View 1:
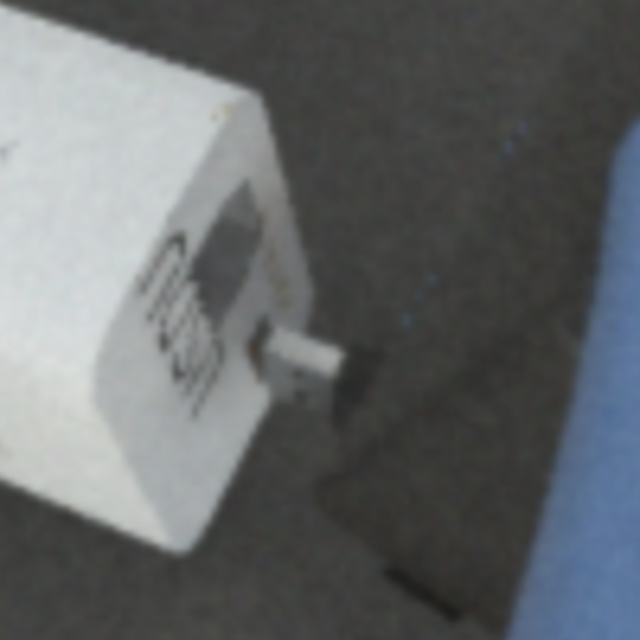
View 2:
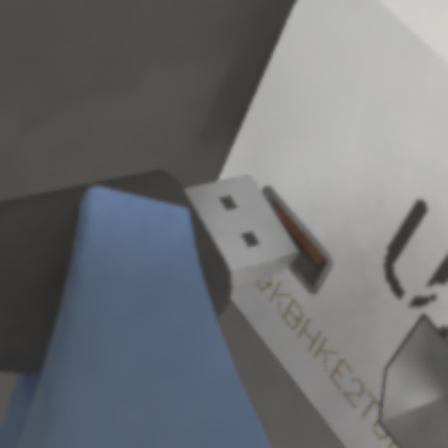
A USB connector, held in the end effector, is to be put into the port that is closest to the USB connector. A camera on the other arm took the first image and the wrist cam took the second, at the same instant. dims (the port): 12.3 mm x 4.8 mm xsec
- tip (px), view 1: [271, 361]
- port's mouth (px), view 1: [261, 349]
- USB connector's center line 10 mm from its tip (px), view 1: [333, 384]
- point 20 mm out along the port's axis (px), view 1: [386, 397]
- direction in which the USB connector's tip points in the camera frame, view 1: [-0.92, -0.36, 0.15]
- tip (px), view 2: [267, 222]
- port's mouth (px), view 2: [290, 239]
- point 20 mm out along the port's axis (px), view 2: [154, 274]
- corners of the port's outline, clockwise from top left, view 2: [267, 190], [328, 261], [312, 289], [254, 219]
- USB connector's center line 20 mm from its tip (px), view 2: [131, 256]
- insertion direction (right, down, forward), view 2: [0.82, -0.21, 0.53]
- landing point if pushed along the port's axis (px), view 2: [273, 221]
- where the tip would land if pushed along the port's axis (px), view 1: [265, 358]
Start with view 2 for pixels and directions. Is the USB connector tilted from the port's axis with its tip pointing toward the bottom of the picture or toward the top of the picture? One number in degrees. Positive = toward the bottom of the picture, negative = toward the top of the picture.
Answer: 0
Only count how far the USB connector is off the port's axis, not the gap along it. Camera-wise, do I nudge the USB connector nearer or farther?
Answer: nearer
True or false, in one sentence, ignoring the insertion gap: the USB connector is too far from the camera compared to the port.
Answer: True, it is too far from the camera.
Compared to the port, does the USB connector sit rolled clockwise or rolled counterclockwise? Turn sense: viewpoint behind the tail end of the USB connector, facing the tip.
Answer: clockwise
